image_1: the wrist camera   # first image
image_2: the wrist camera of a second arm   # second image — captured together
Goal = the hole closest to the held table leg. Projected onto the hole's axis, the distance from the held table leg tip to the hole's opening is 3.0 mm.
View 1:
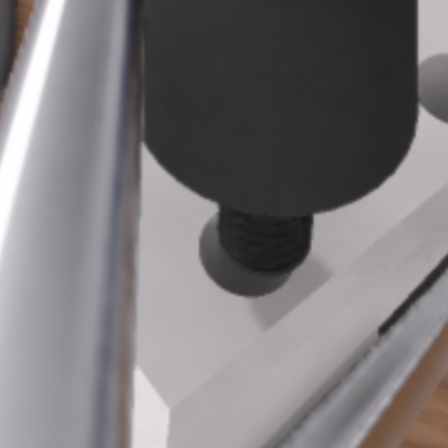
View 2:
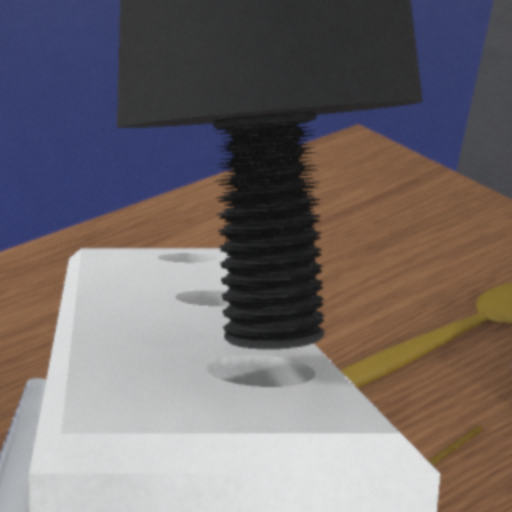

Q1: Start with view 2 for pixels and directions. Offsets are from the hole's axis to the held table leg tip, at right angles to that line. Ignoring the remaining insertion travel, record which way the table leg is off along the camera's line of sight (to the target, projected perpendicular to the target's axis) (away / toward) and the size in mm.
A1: Away, 1.1 mm

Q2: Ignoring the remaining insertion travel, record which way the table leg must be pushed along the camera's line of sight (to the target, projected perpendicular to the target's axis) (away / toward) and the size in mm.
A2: Toward, 1.1 mm

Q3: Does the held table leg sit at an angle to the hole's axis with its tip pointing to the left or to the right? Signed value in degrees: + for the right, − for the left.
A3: 5

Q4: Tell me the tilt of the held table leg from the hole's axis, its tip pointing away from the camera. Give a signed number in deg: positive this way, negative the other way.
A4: -1

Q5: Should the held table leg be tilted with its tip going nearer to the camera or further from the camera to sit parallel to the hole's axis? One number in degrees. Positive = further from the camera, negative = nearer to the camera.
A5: 1

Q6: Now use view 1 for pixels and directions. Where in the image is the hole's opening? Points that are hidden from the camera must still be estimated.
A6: [247, 248]

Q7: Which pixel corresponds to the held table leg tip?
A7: [264, 237]

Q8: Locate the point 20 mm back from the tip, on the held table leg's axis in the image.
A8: [272, 101]

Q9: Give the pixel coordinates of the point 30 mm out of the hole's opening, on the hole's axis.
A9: [265, 63]

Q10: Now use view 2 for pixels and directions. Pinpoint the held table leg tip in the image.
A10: [273, 338]

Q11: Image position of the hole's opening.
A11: [260, 370]

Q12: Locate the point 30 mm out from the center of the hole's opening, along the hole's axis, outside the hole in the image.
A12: [273, 51]

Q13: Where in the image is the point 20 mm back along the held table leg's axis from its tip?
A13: [264, 131]

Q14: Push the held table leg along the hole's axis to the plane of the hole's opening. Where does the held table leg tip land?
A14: [272, 367]

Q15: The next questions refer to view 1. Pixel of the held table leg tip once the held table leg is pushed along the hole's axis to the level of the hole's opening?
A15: [262, 253]
